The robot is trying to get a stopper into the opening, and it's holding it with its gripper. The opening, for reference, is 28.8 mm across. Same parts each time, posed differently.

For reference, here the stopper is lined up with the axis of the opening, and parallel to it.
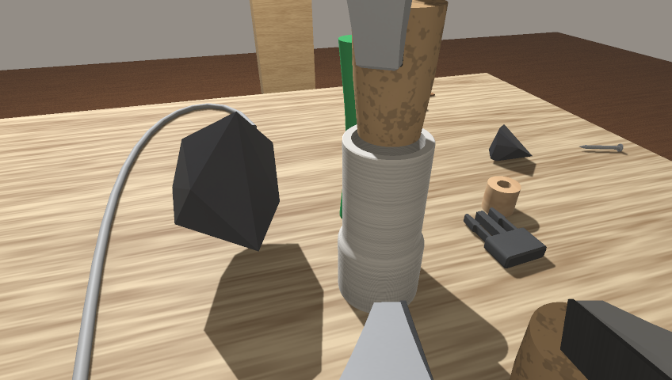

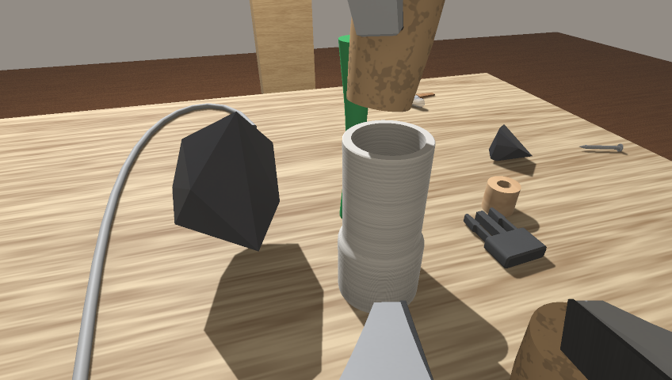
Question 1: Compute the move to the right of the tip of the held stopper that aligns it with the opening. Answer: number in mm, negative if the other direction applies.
+4.6
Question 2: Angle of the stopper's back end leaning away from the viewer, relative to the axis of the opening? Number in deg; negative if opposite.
+8.1
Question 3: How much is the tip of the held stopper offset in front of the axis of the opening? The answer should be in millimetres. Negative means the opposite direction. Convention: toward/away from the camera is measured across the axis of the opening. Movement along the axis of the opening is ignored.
-1.0
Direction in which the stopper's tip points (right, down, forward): [-0.15, 0.87, 0.46]
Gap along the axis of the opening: 13.6 mm
